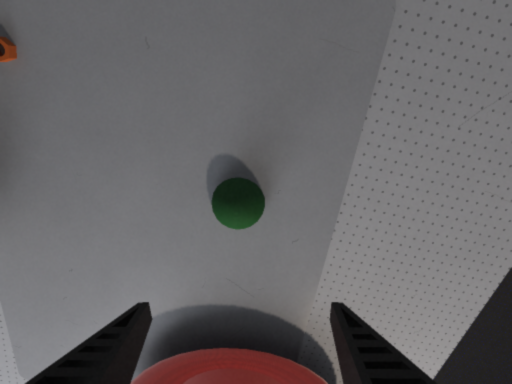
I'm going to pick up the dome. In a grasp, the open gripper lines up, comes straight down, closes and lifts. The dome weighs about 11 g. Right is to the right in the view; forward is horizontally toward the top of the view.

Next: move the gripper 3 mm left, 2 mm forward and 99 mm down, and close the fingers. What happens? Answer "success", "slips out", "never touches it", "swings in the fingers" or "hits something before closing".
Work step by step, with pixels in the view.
Open fingertips: [193, 202] and [296, 202]
Their height above the table: 16 mm
Way in: clear.
The fingers overlap it by 5 mm from their tips.
They meet a corner or a slope.
That's too steep for friction to hold.
Answer: slips out
